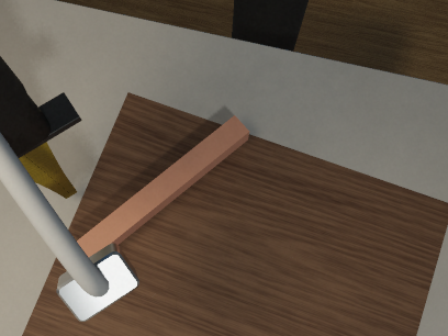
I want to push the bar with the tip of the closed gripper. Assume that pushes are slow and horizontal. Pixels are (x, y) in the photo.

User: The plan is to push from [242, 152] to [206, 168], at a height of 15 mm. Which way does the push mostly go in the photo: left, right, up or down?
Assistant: left

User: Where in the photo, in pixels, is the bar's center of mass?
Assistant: [165, 189]

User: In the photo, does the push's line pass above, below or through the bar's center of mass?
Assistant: Through it

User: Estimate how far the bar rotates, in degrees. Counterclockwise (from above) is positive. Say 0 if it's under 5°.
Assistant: 0
